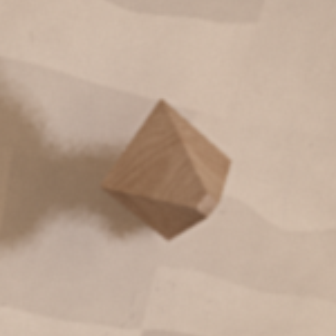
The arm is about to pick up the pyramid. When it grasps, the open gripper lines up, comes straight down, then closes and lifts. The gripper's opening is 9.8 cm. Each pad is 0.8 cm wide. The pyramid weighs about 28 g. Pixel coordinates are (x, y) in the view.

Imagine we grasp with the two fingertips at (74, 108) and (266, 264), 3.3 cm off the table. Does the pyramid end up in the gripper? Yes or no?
Yes
